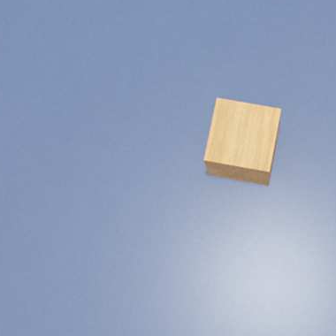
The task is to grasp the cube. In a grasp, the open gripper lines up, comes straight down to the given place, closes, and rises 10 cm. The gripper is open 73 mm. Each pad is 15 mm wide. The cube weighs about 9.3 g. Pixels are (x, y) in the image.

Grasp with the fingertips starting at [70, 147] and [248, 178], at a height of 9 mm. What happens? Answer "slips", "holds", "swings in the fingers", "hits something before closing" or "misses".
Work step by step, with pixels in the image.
Way in: a finger hits the cube at [255, 152].
Answer: hits something before closing
